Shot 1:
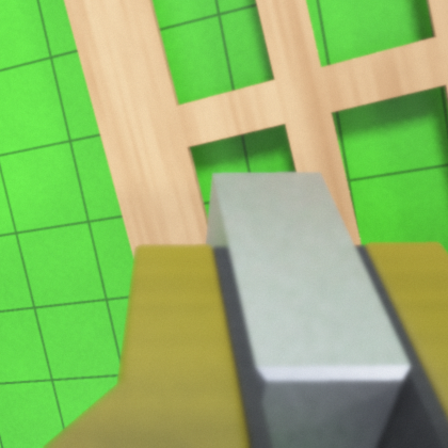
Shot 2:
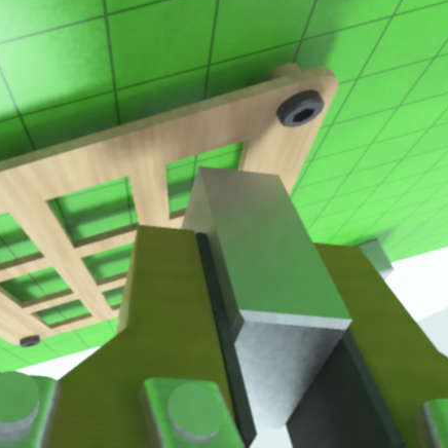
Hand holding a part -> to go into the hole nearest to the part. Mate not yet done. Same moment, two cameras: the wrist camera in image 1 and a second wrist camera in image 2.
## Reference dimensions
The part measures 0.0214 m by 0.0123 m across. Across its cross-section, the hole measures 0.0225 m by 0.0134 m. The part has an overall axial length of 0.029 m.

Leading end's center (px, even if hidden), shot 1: (254, 239)
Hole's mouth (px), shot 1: (254, 215)
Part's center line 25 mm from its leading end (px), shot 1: (302, 413)
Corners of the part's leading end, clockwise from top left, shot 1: (217, 174), (311, 173), (285, 296), (204, 297)
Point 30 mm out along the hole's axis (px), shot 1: (222, 289)
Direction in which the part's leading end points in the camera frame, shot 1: [0.00, -0.59, 0.81]
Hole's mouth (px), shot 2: (204, 184)
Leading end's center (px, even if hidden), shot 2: (219, 222)
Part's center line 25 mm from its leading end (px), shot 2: (256, 352)
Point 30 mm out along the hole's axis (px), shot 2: (274, 359)
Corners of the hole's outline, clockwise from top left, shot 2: (165, 164), (250, 139), (235, 200), (169, 220)
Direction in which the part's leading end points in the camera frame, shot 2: [0.00, -0.59, 0.81]
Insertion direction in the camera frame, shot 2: [-0.25, -0.86, 0.44]
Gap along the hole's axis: 7.8 mm
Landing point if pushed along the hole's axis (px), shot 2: (202, 181)
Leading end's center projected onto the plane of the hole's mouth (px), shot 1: (259, 224)
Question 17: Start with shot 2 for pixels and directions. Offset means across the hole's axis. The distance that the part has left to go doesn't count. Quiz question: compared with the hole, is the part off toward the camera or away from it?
Toward it
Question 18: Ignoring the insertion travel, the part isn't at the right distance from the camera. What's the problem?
It's too close to the camera.
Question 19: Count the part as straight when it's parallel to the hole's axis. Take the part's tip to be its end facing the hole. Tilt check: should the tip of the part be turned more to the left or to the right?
left
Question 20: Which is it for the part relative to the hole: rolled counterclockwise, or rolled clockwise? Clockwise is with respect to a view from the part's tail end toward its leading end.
Clockwise
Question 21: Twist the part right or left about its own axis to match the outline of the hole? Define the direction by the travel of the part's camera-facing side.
Left
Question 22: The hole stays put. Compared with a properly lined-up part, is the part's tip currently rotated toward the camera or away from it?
The tip is rotated 29.7° away from the camera.
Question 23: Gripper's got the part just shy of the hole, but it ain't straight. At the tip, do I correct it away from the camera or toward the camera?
Toward
